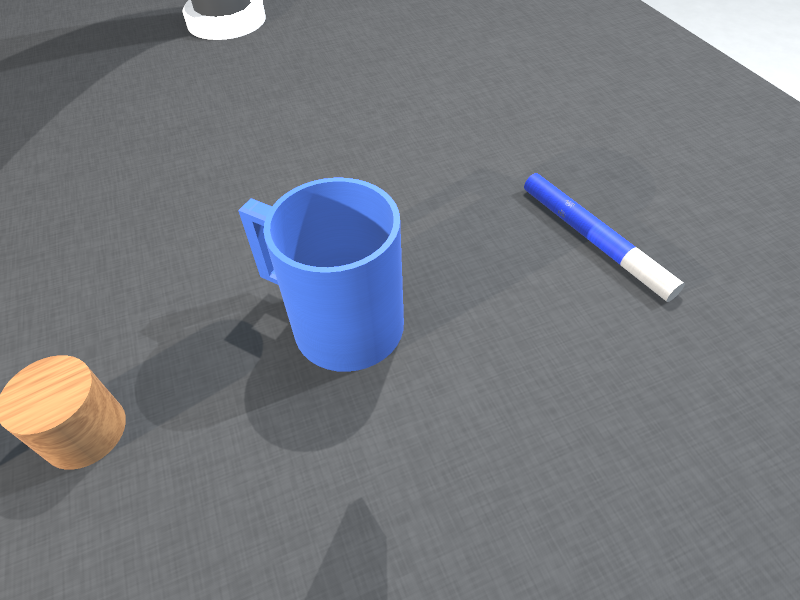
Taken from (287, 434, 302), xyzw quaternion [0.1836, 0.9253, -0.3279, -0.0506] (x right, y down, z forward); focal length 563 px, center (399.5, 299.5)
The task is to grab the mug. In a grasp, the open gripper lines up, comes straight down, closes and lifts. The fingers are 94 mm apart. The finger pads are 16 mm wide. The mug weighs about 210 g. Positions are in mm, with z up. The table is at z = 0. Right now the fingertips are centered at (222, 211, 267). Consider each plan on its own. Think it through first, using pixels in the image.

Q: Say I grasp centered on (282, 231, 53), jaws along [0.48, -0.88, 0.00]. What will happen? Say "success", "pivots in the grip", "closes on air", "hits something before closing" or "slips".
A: Open fingertips: (230, 276) and (346, 359)
Their height above the table: 53 mm
Way in: clear.
The fingers overlap it by 40 mm from their tips.
They meet a corner or a slope.
That's too steep for friction to hold.
Answer: slips

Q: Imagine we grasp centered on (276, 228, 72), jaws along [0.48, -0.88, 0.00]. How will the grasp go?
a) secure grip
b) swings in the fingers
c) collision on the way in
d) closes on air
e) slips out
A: Open fingertips: (230, 247) and (351, 330)
Their height above the table: 72 mm
Way in: clear.
The fingers overlap it by 21 mm from their tips.
They meet a corner or a slope.
That's too steep for friction to hold.
Answer: e

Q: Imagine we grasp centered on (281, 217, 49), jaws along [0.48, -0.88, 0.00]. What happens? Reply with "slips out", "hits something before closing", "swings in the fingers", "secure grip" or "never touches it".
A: Open fingertips: (228, 263) and (339, 342)
Their height above the table: 49 mm
Way in: clear.
The fingers overlap it by 44 mm from their tips.
They meet a corner or a slope.
That's too steep for friction to hold.
Answer: slips out

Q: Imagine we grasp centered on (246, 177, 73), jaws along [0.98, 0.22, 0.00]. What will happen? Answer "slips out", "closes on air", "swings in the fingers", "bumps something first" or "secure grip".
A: Open fingertips: (241, 244) and (379, 181)
Their height above the table: 73 mm
Way in: clear.
The fingers overlap it by 21 mm from their tips.
Width at the pads: 48 mm
Once gripped, the pads press on it head-on.
Weight: about 210 g
Center of mass: (333, 281), 27 mm horizontally from the middle of where it's gripped
The pads can hold that.
Answer: secure grip

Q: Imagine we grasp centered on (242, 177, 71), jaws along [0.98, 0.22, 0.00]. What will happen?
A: Open fingertips: (250, 244) and (386, 181)
Their height above the table: 71 mm
Way in: clear.
The fingers overlap it by 22 mm from their tips.
Width at the pads: 48 mm
Once gripped, the pads press on it head-on.
Weight: about 210 g
Center of mass: (333, 281), 27 mm horizontally from the middle of where it's gripped
The pads can hold that.
Answer: It's held firmly, and lifts cleanly.
